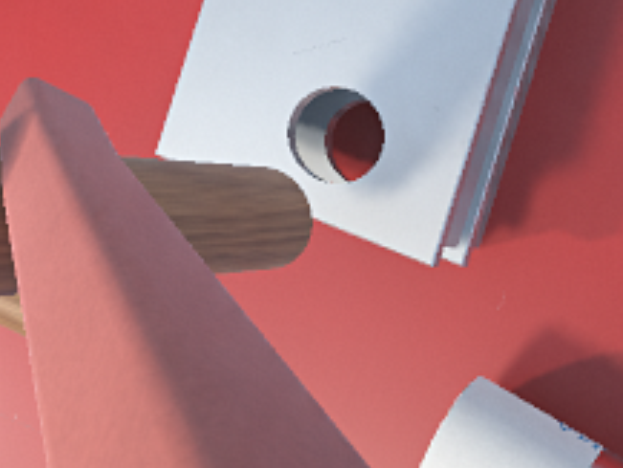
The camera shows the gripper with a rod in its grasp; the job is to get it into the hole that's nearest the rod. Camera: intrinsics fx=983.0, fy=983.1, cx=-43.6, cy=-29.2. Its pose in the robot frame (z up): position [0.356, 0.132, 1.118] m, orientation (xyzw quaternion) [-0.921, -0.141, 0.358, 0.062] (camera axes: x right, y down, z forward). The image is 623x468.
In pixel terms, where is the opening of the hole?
x=334, y=134
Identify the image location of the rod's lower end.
x=263, y=217
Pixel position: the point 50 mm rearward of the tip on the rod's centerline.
x=132, y=218
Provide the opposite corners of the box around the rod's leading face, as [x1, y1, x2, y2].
[217, 166, 312, 269]
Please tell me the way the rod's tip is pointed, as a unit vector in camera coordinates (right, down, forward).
[0.66, 0.18, 0.73]
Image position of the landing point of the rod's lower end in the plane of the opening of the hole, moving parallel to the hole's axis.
x=314, y=221
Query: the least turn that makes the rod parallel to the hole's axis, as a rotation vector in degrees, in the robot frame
[-2, 0, 0]
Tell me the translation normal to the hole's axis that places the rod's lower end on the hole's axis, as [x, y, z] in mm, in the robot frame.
[-1.4, 19.7, 0.0]
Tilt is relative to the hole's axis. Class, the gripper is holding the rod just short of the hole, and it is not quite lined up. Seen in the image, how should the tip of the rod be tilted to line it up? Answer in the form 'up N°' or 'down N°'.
down 2°
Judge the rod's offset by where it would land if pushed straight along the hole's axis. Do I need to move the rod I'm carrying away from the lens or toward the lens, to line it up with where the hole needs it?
I need to move it toward the lens.
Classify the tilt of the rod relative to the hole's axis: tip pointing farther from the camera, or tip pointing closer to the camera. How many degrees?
closer, 1 degree
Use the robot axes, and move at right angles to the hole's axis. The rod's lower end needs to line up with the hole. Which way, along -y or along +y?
+y
